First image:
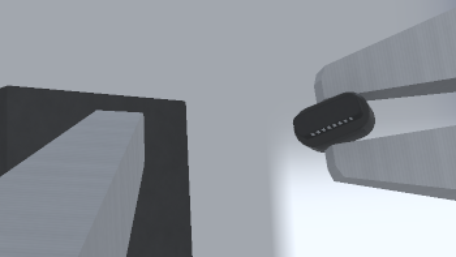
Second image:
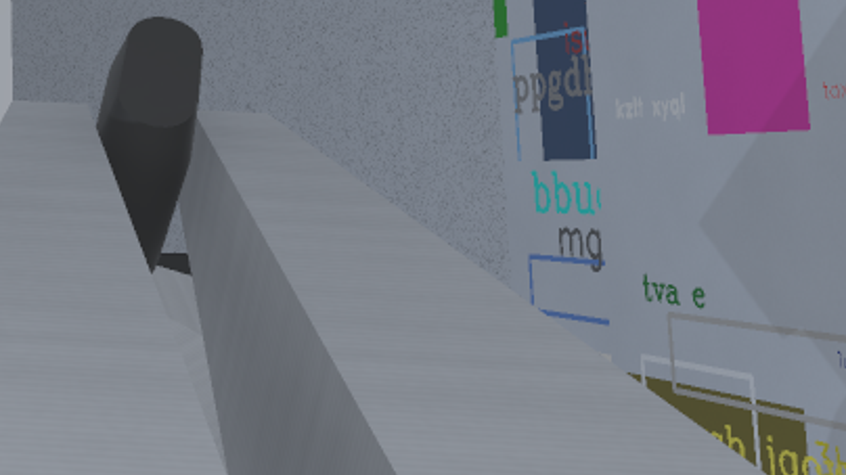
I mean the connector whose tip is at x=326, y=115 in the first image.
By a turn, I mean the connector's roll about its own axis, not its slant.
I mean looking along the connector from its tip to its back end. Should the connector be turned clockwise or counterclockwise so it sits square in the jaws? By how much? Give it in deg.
clockwise, 12.5°
